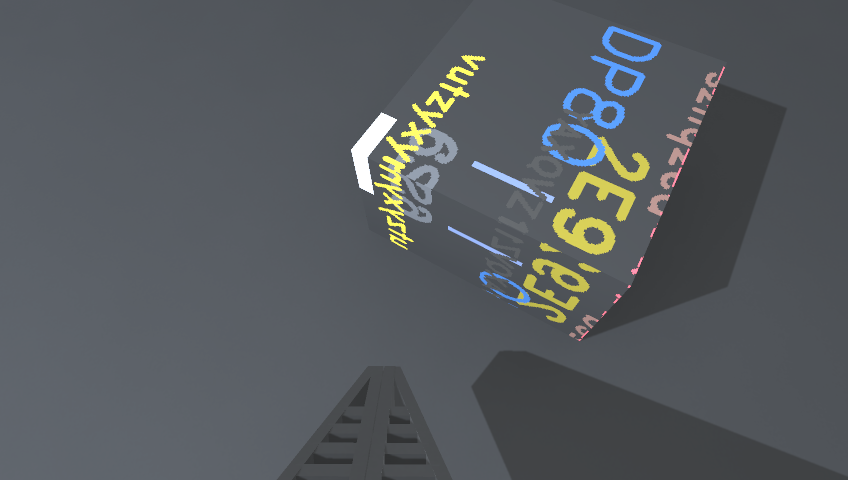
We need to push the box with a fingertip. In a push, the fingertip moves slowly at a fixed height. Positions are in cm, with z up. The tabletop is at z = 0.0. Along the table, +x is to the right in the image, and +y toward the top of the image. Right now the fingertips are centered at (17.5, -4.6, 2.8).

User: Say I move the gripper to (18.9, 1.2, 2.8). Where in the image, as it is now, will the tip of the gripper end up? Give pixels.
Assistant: (445, 168)

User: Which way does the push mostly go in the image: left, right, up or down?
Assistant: up

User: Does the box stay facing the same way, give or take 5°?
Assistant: No

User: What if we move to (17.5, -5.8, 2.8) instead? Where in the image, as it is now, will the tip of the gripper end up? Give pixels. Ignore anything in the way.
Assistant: (382, 442)

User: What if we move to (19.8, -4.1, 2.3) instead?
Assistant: (486, 366)

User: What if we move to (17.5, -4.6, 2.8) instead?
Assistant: (385, 385)
